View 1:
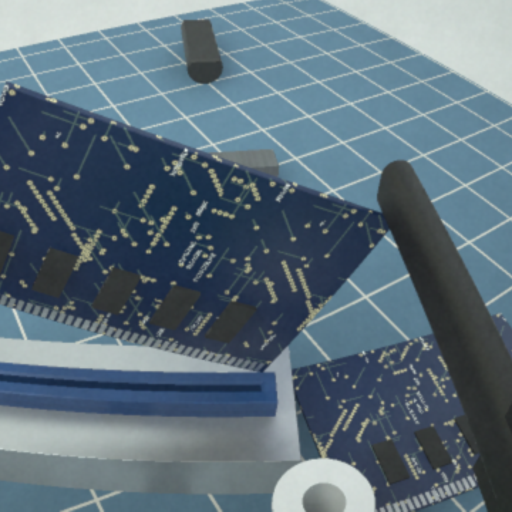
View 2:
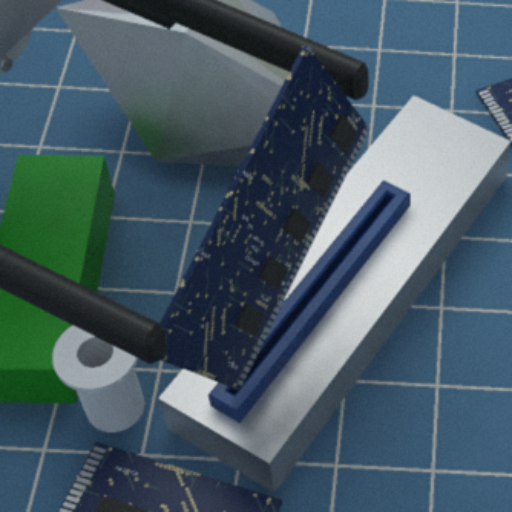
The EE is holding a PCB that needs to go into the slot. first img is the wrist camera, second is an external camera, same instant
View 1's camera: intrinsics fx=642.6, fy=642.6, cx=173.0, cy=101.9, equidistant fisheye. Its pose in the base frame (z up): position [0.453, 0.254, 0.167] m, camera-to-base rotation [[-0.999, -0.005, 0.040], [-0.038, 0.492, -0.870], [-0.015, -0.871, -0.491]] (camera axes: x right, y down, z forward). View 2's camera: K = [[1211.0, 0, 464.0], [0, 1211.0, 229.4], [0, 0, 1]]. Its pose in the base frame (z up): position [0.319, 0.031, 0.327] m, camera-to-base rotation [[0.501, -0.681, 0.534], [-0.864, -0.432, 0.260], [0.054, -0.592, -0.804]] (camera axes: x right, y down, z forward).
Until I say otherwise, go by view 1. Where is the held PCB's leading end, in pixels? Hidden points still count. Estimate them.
(111, 334)

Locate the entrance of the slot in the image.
(102, 383)

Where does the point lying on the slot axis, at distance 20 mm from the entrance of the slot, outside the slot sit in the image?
(94, 336)

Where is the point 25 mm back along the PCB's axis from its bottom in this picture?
(151, 271)

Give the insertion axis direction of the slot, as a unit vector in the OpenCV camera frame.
[0.02, 0.87, 0.49]

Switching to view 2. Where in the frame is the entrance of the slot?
(315, 286)

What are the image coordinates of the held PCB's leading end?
(303, 256)

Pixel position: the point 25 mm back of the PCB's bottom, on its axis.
(274, 232)

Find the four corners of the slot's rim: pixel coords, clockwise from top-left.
(385, 194), (391, 198), (237, 390), (230, 386)

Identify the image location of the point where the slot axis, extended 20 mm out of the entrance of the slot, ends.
(312, 247)

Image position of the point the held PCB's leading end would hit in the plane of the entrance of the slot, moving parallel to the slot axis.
(307, 296)

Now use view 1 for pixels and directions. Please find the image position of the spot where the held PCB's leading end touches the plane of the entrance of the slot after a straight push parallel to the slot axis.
(117, 384)

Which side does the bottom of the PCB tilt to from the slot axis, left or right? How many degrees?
24° left

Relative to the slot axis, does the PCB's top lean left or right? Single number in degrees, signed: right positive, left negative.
24

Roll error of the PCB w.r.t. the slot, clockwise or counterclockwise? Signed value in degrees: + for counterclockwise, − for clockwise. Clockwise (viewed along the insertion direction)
3

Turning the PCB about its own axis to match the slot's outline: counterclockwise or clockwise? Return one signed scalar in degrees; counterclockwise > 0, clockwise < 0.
-3

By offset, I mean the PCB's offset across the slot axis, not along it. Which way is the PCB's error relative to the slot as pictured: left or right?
Right

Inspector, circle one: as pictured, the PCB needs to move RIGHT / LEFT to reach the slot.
Left

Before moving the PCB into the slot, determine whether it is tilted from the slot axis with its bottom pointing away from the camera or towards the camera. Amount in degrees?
7° away

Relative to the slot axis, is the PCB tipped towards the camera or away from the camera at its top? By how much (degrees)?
7° towards
